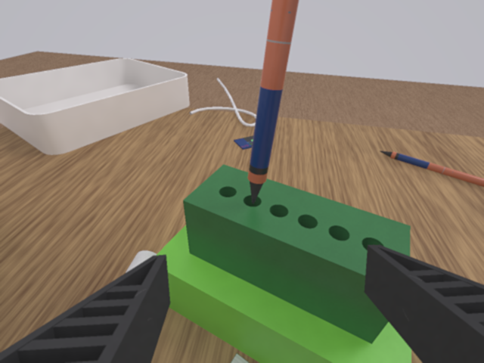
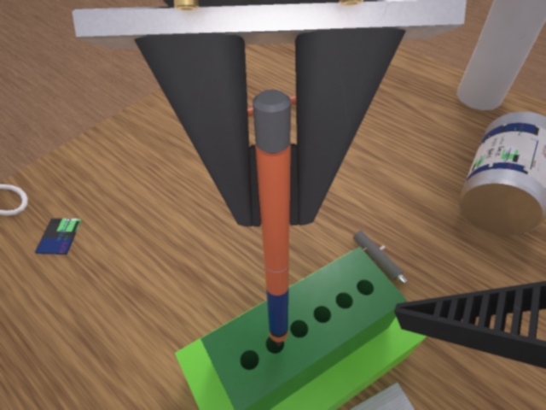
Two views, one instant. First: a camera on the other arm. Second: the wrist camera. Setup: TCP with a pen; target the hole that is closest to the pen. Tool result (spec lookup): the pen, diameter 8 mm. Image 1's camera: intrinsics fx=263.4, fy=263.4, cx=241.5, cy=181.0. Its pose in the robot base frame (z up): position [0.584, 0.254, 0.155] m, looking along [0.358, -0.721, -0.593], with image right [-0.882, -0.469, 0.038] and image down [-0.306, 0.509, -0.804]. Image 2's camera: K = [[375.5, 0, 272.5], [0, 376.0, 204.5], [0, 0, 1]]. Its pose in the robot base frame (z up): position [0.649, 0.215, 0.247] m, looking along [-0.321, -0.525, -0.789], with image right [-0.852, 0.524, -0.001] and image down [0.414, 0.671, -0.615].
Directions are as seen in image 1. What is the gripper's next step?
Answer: Tilt the pen's upper end 3 deg left and 4 deg closer to the camera, pivoting on its lower end. Move the pen 1.9 mm farther from the camera. Then slide it straight in.
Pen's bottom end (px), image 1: (253, 203)
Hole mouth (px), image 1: (252, 200)
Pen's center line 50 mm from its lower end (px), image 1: (271, 89)
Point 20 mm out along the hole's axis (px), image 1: (255, 163)
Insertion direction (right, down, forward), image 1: [-0.04, 0.80, 0.59]
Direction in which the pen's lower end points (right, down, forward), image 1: [-0.10, 0.84, 0.54]
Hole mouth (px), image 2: (275, 343)
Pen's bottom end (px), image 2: (279, 345)
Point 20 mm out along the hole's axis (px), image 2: (275, 327)
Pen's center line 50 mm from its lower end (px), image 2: (277, 286)
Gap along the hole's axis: 0.2 mm
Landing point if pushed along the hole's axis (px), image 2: (279, 345)
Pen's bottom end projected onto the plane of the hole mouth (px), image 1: (253, 203)
